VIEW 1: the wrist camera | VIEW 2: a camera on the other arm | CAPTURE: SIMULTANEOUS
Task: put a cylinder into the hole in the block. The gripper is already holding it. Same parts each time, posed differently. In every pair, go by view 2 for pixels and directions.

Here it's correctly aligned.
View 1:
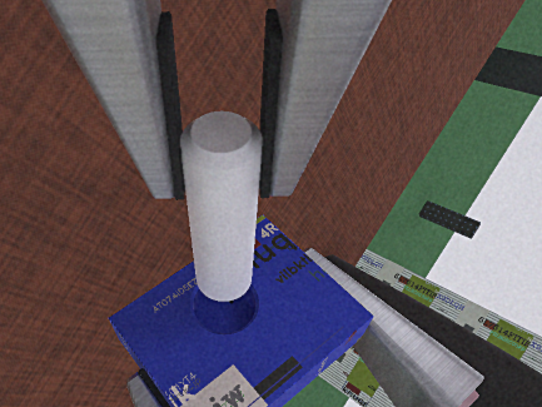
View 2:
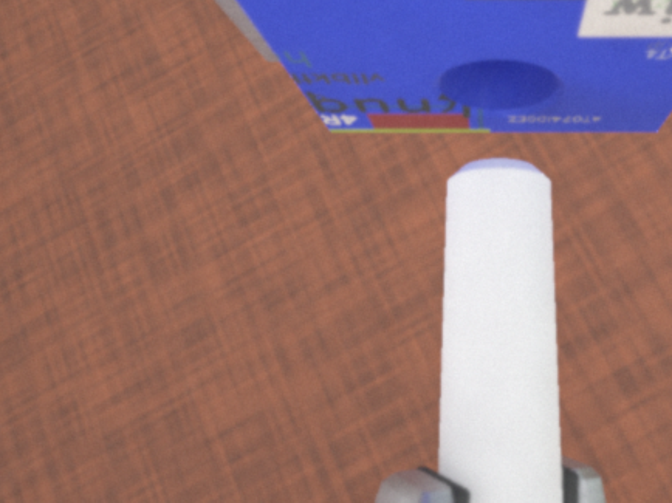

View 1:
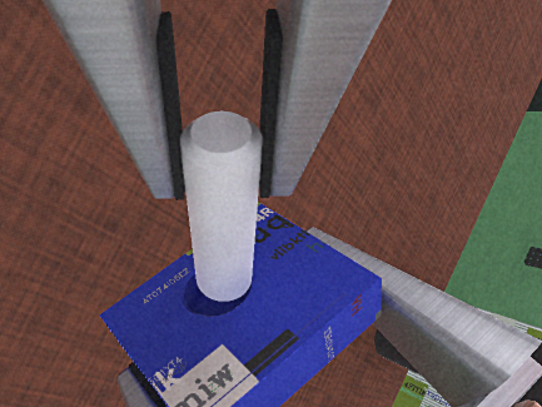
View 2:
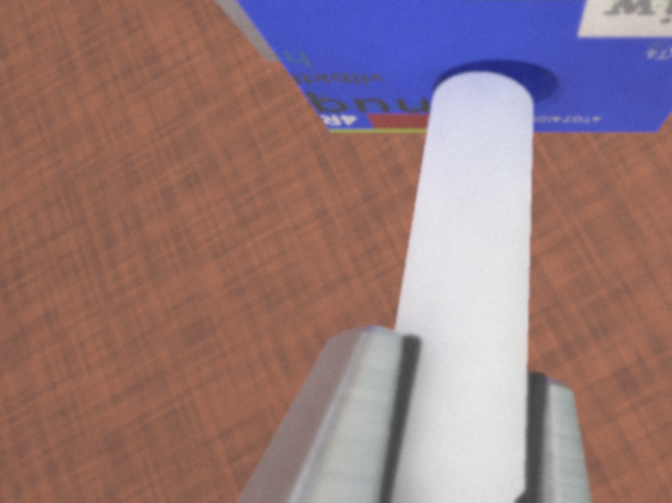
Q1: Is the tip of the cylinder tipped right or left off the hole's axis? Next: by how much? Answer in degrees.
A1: Right, 3.5°

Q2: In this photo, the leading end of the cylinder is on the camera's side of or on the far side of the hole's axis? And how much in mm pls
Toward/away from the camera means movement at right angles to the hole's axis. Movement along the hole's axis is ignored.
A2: Camera's side, 2 mm
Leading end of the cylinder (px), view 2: (483,96)
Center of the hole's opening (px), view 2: (498,91)

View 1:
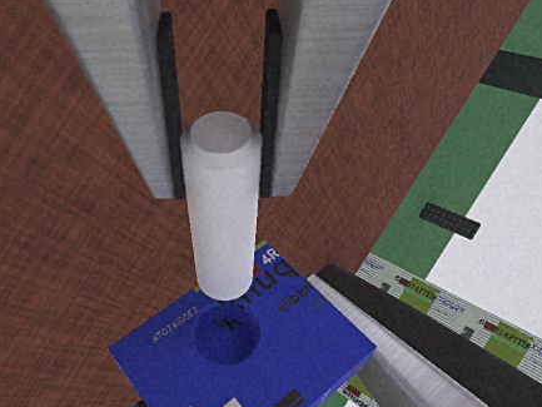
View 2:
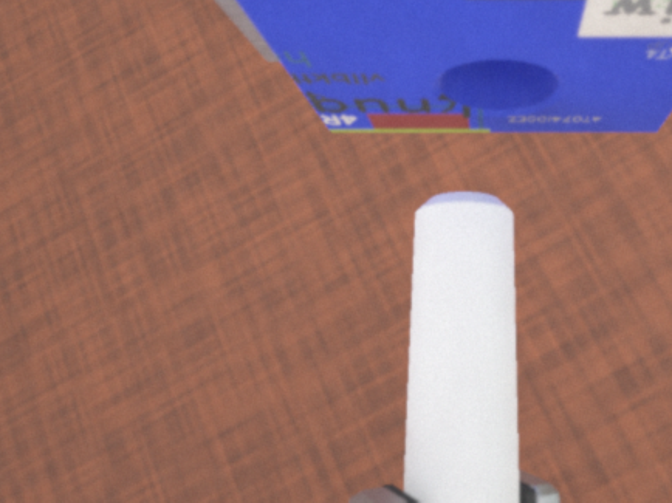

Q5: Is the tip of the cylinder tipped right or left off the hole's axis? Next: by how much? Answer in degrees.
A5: Left, 0.5°

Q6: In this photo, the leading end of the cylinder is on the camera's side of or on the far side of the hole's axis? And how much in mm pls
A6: Far side, 6 mm
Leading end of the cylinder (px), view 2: (464,201)
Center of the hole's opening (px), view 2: (498,91)

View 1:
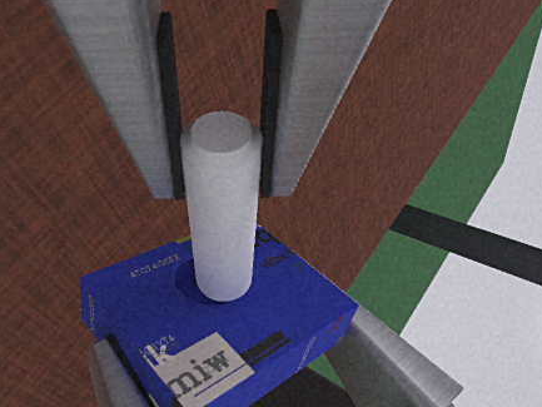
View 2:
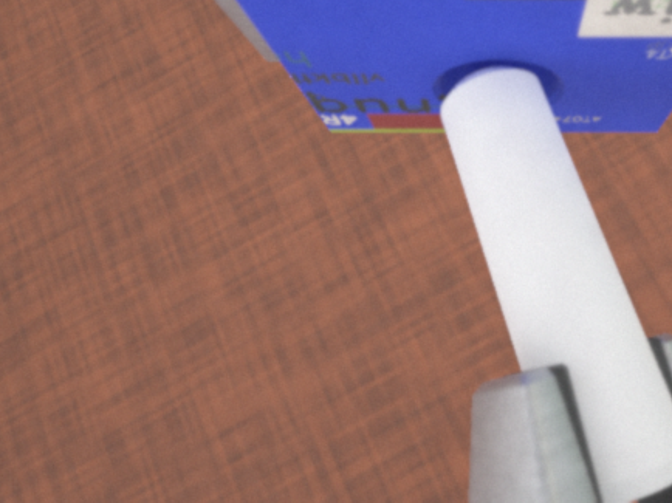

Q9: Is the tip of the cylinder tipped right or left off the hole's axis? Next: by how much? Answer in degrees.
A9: Left, 17.6°

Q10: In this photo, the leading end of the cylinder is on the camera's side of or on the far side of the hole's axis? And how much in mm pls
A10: Camera's side, 4 mm
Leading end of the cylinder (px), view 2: (486,89)
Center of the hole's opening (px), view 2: (498,91)

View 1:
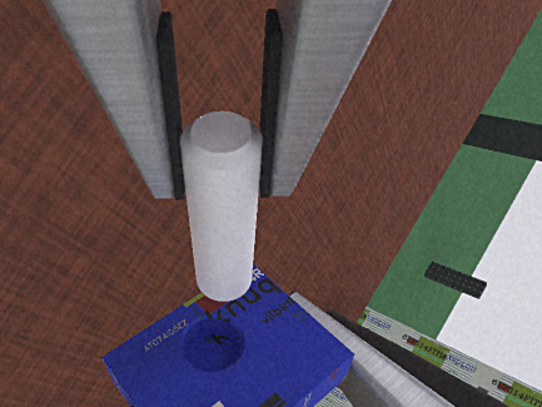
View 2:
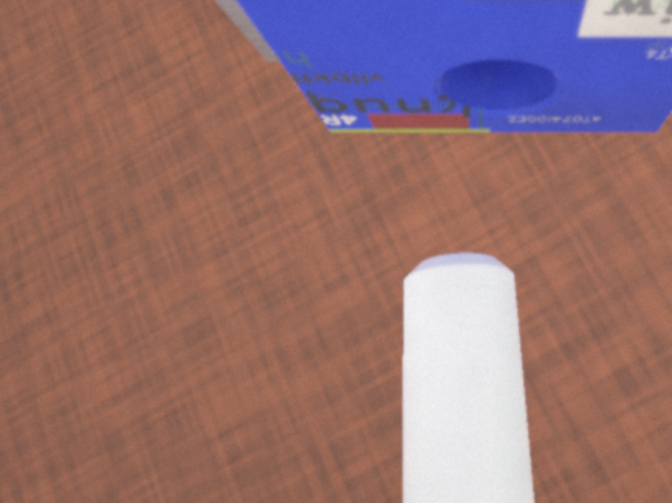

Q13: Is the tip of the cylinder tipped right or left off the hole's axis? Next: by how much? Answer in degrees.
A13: Left, 4.0°
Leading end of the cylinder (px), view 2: (458,264)
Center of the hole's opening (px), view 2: (498,91)
